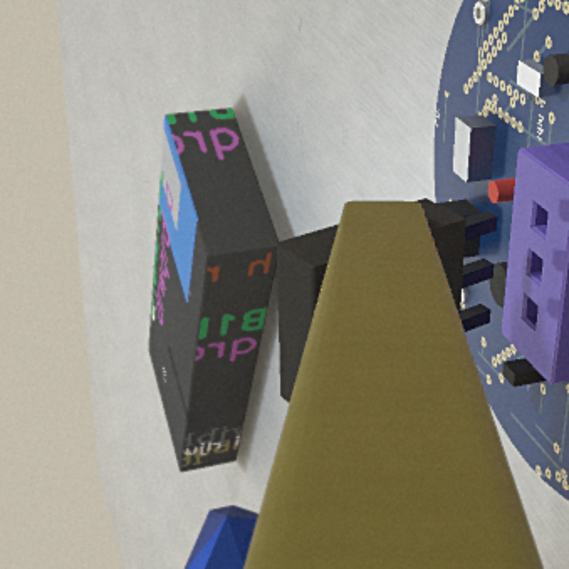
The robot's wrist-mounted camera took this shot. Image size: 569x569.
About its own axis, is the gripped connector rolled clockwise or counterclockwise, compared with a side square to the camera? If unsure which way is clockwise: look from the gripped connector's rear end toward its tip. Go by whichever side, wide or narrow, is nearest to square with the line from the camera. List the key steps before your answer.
Across its tip, its midline runs from x=484, y=319 to x=492, y=213
Square to the camera, that would run from x=508, y=324 to x=468, y=211
So it's rolled about 35° clockwise
Final answer: Clockwise

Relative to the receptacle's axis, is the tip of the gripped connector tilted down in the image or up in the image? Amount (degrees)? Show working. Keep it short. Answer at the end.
Tip at x=488, y=267
30 mm back along its center line: x=328, y=324
If it were straight, that would be at x=303, y=297
The difference has a component of 30.2 px down in the image
At about 6.98 px/mm, that's 30.2 / 6.98 = 4.3 mm
Its rear end leans asin(4.3 / 30) = 8° that way, so its tip points up in the image
Final answer: Up, 8°

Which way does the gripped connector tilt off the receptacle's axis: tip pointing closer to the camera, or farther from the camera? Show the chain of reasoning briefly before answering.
If it were straight, the gripped connector would be seen about 65° from end-on
It's seen about 52° from end-on
Its rear end leans 65 - 52 = 13° closer to the camera, so its tip points farther from the camera
Final answer: Farther

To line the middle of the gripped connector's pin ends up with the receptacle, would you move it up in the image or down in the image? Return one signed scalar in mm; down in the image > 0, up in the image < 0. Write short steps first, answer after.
Tip at x=488, y=267, receptacle at x=534, y=267
Gap along the axis ≈ 7.2 mm
Pushed straight in, it lands at x=530, y=261
Its miss has a component of 6.5 px up in the image
Scale that way ≈ 6.42 px/mm
Offset = 6.5 / 6.42 = 1.0 mm
Final answer: 1.0

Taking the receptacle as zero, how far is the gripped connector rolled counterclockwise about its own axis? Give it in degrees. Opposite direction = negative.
0
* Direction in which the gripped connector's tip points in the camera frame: [0.81, -0.27, 0.53]
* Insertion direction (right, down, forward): [0.93, -0.15, 0.33]
